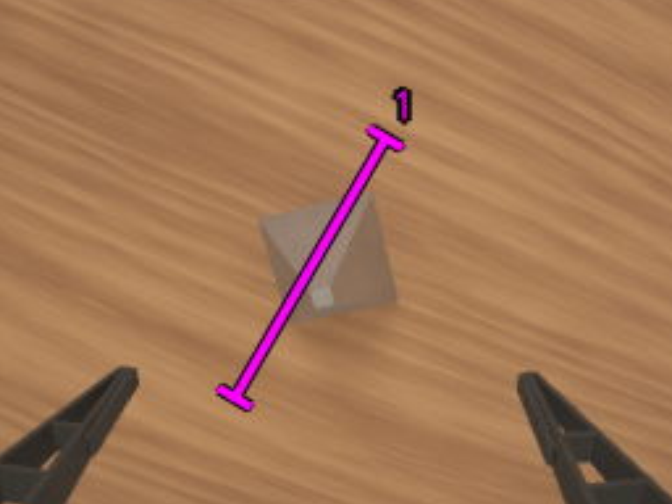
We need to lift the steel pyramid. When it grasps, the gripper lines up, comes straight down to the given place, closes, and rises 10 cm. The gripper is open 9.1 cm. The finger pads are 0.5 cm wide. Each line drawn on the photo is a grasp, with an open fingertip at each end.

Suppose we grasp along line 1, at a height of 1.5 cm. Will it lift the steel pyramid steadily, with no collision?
No.
